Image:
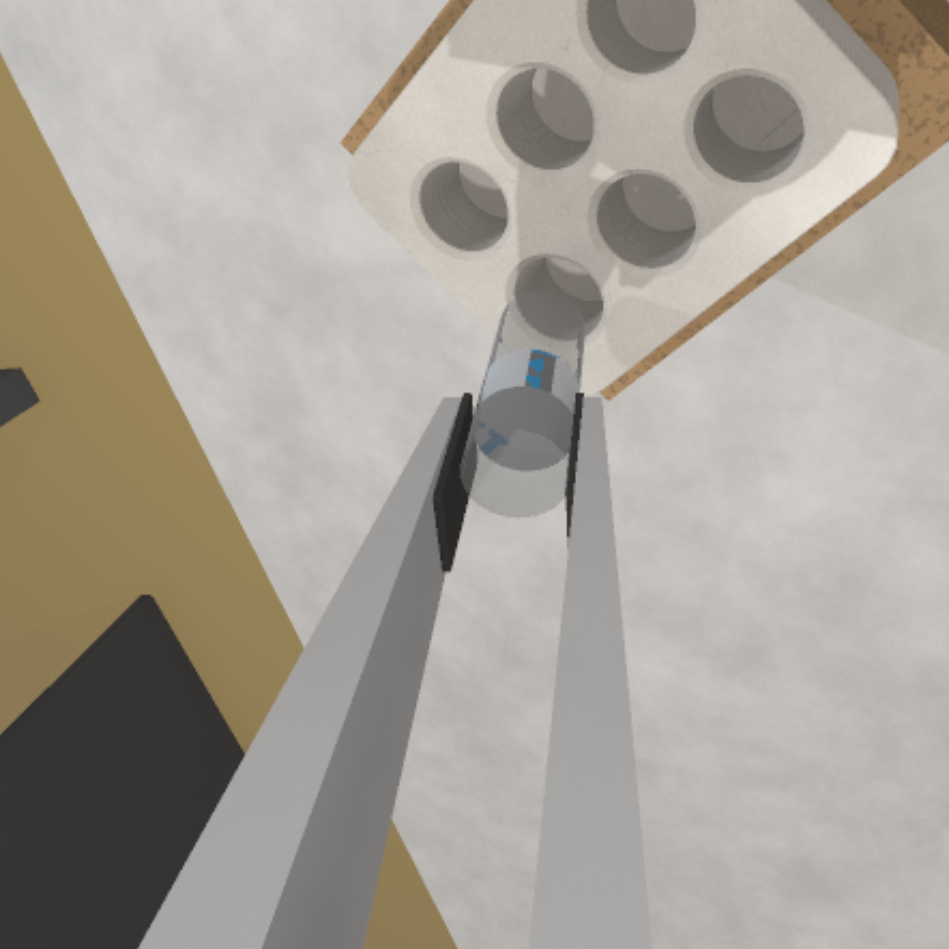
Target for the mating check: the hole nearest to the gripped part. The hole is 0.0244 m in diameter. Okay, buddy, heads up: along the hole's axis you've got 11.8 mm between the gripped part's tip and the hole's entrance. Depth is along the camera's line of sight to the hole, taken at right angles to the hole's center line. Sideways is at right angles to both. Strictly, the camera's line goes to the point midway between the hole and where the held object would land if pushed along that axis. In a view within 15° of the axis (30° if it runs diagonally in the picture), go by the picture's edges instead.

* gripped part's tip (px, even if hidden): [542, 326]
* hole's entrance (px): [555, 303]
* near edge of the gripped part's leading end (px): [562, 297]
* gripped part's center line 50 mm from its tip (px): [519, 456]
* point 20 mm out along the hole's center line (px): [527, 342]
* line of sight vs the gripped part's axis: 31°
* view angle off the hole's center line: 35°
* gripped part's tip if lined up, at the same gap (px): [539, 325]
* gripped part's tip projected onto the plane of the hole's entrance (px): [559, 304]
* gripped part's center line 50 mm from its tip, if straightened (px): [451, 451]

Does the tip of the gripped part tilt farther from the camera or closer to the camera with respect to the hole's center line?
farther

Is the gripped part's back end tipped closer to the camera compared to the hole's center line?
yes

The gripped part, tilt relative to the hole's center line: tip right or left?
left
